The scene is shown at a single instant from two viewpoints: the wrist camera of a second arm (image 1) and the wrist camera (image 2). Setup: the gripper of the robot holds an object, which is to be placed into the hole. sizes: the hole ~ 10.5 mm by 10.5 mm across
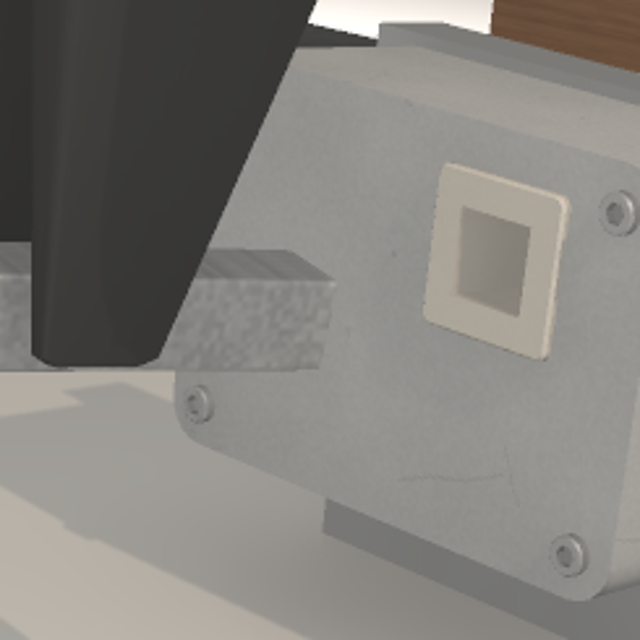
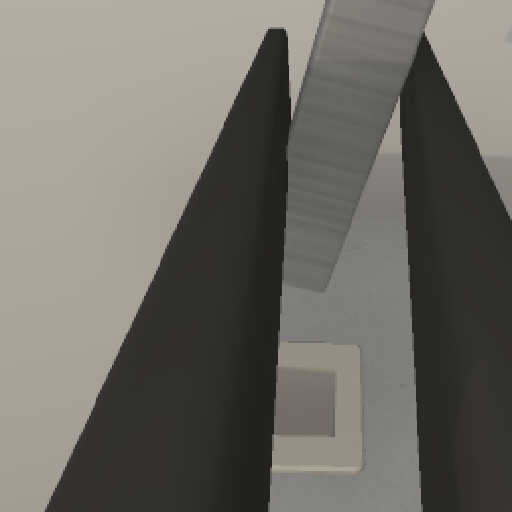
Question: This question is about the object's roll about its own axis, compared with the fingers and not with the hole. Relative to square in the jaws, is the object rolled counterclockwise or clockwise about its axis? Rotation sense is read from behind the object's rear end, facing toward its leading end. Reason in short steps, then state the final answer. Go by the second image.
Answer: Across its leading end, its midline runs from (258, 243) to (329, 261)
Square in the fingers, that would run from (257, 247) to (330, 258)
So it's rolled about 6° clockwise
=> Clockwise
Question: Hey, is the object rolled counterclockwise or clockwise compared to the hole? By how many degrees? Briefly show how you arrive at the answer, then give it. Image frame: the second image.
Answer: Across its leading end, its midline runs from (258, 243) to (329, 261)
Matched to the hole, that would run from (257, 247) to (330, 258)
So it's rolled about 6° clockwise
=> Clockwise, 6 degrees
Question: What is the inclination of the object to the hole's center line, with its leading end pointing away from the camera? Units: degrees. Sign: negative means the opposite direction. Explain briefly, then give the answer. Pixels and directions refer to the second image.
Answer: If it were straight, the object would be seen about 39° from end-on
It's seen about 36° from end-on
Its rear end leans 39 - 36 = 3° toward the camera, so its leading end points away from the camera
=> 3
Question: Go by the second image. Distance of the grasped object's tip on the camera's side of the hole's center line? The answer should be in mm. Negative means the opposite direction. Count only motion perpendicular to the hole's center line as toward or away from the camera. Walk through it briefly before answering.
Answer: The second image: leading end at (294, 252), hole at (300, 400)
The first image: leading end at (303, 309), hole at (490, 261)
Let g be the gap along the axis, d the offset away from the second image's camera, and s the offset to the right in the second image
s ≈ -1.3 mm
In the second image it looks 17.2 mm out along the axis: 0.49 g + 0.87 d + 0.01 s = 17.2
In the first image it looks 20.0 mm out along the axis: 0.67 g + 0.22 d + 0.71 s = 20.0
Solving: g = 30.3 mm, d = 2.7 mm
=> -2.7
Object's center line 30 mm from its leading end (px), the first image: (45, 306)
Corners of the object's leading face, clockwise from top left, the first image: (287, 248), (338, 281), (318, 372), (269, 336)
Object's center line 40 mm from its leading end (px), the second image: (367, 26)
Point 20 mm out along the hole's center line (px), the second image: (302, 318)
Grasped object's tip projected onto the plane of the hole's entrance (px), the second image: (292, 384)
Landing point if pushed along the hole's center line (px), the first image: (496, 284)
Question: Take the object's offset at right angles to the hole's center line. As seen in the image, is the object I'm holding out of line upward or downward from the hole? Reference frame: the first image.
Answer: downward
